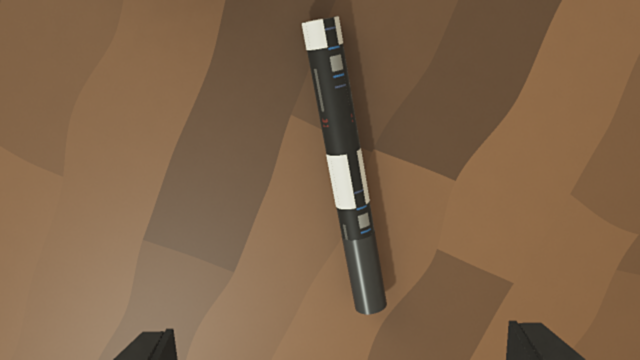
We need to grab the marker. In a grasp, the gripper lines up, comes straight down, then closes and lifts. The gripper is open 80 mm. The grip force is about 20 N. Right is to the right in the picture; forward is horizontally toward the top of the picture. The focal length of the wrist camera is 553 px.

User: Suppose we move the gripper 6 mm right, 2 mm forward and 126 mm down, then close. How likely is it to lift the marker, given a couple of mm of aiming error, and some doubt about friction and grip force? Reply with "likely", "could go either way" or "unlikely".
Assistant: could go either way
